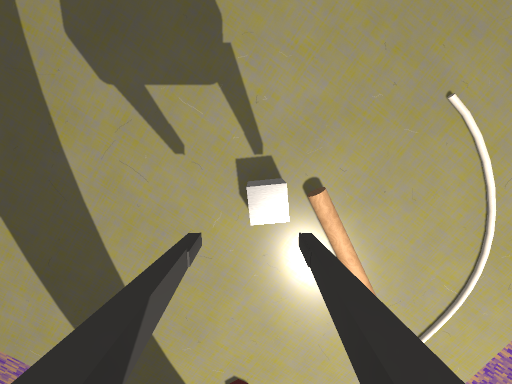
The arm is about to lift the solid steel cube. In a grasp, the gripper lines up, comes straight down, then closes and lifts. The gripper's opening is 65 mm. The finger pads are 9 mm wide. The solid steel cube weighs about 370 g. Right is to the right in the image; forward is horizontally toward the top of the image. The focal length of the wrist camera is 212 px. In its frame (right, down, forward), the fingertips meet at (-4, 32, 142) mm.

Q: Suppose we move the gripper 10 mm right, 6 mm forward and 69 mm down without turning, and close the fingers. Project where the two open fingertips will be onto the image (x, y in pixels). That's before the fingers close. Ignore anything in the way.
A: (229, 205) and (295, 205)

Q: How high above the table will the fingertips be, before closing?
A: 20 mm

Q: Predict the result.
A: It's held firmly, and lifts cleanly.
